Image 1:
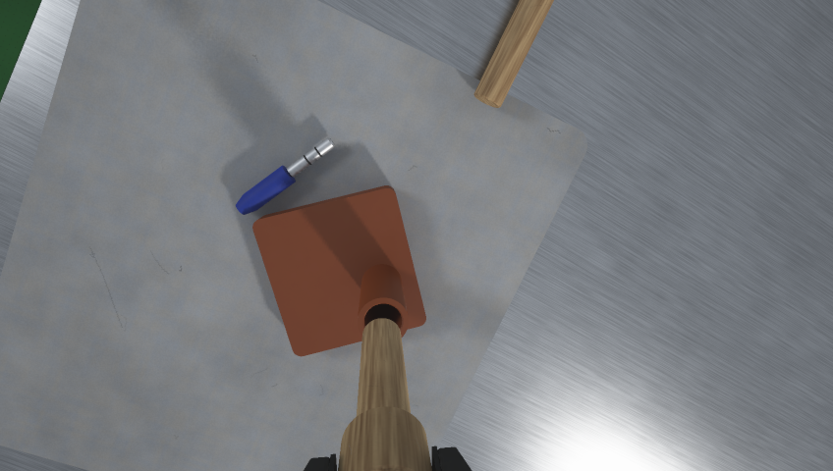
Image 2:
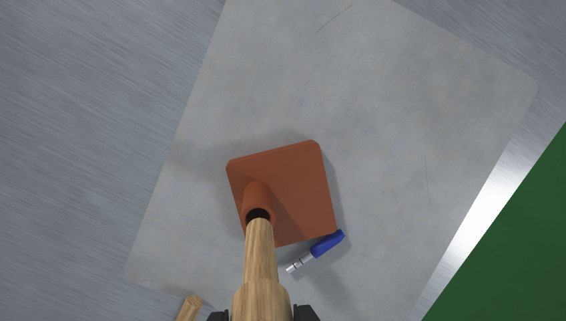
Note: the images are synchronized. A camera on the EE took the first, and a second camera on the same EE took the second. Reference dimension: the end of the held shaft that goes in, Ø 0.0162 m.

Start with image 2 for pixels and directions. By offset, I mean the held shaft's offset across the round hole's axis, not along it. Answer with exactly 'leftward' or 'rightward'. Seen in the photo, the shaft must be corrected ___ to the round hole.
leftward
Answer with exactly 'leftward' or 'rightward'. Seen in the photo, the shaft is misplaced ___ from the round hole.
rightward
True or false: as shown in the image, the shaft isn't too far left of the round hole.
True
